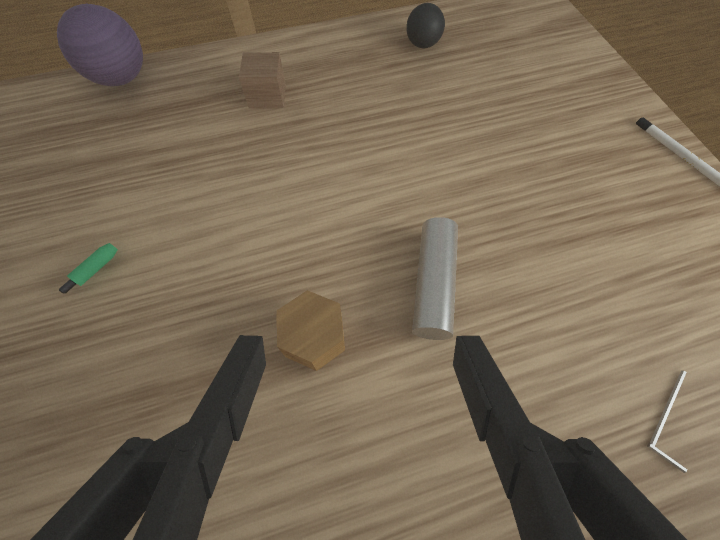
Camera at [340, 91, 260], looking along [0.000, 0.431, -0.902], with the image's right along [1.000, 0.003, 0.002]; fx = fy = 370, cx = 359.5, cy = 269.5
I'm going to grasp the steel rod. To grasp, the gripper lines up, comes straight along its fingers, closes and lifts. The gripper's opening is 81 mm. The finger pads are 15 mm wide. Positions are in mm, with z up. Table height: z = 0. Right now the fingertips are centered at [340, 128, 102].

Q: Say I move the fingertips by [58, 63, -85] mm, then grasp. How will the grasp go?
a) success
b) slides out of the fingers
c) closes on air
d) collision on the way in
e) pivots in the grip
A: a

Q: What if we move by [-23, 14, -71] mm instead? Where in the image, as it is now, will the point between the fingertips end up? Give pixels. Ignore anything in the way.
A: [322, 355]

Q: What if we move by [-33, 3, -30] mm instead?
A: [293, 357]

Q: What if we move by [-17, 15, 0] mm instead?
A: [321, 315]

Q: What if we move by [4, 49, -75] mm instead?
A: [365, 303]

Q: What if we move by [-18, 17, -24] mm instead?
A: [323, 328]

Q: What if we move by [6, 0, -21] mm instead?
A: [372, 360]

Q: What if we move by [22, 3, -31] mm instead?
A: [403, 358]

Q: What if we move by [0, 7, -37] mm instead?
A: [359, 353]
